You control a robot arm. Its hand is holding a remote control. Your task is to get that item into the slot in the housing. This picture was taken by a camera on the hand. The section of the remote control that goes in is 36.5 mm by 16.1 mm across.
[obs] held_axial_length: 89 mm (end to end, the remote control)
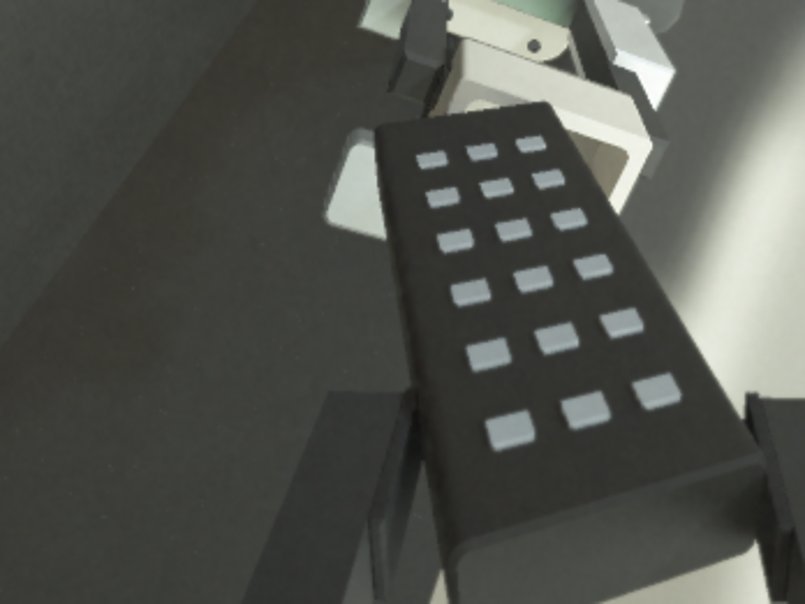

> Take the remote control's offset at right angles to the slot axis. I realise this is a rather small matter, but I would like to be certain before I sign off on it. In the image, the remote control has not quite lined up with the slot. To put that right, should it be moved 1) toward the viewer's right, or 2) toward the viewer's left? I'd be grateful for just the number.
1
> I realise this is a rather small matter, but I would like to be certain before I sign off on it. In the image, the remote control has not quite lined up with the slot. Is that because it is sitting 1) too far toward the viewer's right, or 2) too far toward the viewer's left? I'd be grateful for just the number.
2
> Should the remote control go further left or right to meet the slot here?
right
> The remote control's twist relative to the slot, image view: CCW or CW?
CCW
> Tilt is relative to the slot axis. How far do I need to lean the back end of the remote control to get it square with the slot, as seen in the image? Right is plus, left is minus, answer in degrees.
-11°
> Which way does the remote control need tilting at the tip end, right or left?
Right
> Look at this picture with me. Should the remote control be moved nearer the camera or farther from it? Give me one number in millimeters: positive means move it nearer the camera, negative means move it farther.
-7.3 mm
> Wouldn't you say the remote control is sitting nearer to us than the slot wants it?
Yes
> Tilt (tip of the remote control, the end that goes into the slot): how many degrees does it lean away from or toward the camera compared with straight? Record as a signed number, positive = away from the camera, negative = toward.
-3°
